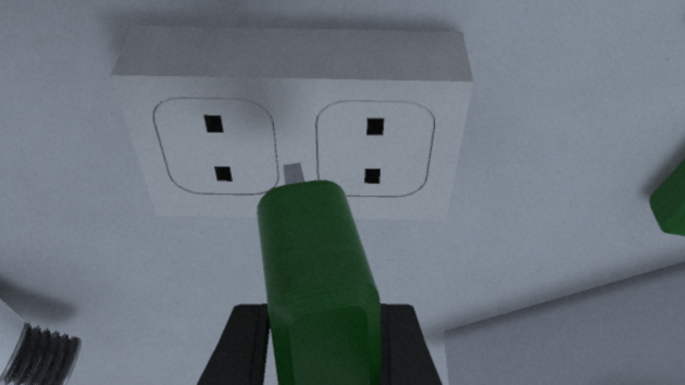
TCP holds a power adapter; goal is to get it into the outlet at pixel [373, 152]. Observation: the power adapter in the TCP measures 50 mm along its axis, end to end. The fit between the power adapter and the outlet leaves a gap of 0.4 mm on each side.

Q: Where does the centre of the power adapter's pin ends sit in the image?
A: (296, 211)
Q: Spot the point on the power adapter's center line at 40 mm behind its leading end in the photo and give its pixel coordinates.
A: (324, 345)
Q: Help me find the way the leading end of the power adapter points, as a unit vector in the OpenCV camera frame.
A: [-0.22, -0.44, 0.87]
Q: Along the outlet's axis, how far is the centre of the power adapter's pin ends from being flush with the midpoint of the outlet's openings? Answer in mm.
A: 33.6 mm
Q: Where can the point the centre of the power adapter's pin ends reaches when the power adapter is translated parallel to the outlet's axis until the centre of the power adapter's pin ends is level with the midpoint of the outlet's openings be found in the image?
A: (305, 113)
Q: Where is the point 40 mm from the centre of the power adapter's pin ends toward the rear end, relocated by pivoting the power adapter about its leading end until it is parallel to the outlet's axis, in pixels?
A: (279, 381)
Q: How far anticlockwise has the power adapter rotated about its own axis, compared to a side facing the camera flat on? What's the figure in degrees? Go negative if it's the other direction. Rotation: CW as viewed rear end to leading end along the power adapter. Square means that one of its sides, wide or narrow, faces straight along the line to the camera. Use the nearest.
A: -5
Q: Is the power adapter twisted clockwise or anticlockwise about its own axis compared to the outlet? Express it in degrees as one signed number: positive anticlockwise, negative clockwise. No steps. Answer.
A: 1
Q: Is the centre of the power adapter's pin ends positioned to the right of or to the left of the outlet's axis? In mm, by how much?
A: left, 20.2 mm
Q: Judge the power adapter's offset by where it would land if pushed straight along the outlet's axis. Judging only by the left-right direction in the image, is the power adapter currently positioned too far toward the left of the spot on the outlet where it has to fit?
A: Yes
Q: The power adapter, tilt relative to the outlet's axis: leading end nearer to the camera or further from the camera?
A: further
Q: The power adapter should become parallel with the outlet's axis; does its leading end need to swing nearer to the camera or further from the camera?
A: nearer
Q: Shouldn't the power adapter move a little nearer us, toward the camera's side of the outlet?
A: No
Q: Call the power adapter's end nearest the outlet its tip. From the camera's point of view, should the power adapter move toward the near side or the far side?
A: Toward the far side.
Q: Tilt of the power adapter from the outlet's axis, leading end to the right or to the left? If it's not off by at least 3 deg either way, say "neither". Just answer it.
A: left
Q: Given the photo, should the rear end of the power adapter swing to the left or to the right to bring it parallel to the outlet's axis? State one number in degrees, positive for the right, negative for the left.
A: -12
